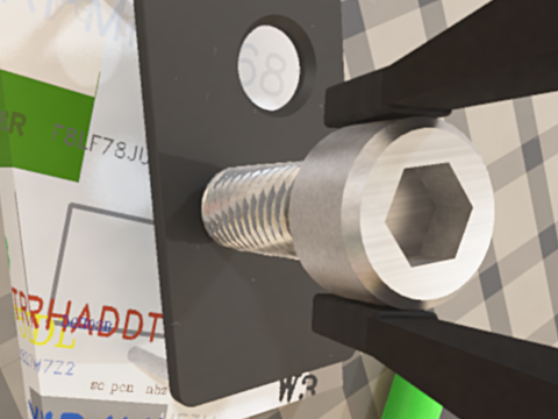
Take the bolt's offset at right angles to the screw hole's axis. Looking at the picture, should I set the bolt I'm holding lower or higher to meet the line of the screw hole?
higher
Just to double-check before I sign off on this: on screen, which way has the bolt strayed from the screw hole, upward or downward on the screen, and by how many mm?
Downward, 33 mm
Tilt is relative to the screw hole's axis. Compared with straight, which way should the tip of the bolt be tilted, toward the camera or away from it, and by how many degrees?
Toward the camera, 6°
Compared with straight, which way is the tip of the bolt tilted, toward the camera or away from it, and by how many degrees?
Away from the camera, 6°
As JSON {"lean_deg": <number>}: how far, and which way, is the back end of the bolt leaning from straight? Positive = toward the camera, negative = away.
{"lean_deg": 6}
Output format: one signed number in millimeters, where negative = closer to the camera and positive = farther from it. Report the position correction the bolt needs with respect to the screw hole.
17
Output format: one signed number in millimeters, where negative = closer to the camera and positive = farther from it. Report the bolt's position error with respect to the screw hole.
-17
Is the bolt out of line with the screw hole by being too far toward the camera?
Yes
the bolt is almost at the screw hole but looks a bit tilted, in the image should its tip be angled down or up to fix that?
its tip should be angled up.
